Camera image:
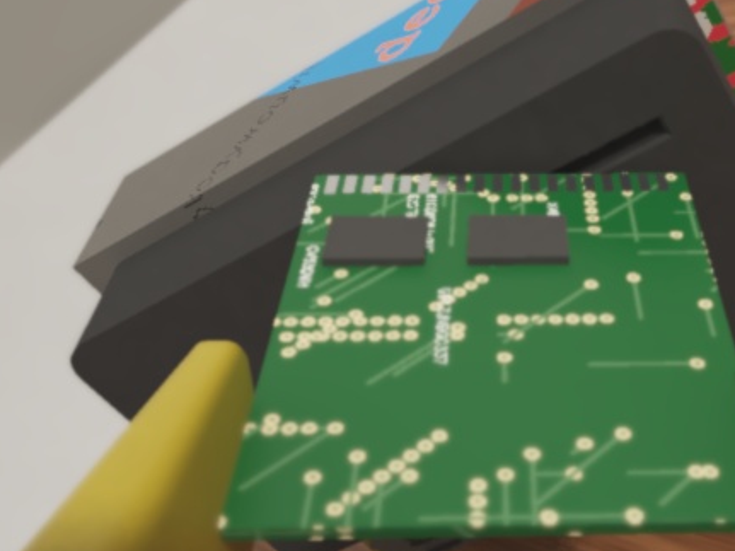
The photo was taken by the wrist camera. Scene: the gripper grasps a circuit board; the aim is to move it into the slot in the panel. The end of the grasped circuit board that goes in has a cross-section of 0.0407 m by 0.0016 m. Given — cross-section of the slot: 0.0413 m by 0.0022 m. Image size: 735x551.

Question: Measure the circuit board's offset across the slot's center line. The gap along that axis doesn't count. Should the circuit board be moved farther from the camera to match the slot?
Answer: Yes

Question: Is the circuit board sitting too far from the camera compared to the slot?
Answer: No

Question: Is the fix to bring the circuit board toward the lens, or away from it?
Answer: Away from the lens, 5.0 mm.

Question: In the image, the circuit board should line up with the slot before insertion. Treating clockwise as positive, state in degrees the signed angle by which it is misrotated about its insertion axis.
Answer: +31°
